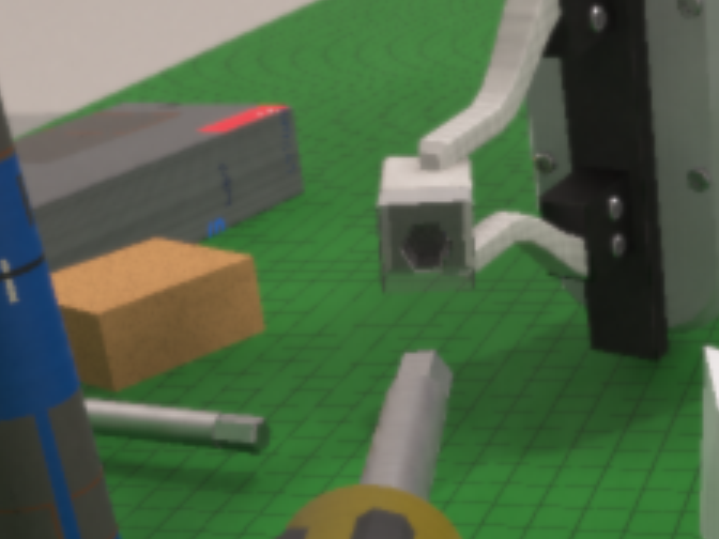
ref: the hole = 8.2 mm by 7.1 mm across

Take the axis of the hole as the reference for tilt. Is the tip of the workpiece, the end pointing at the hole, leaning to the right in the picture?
Yes

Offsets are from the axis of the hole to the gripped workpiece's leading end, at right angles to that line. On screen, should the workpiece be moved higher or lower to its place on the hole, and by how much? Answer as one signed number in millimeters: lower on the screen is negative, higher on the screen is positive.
-1.5 mm

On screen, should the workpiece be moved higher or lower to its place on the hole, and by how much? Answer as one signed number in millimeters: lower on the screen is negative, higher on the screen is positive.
-1.5 mm
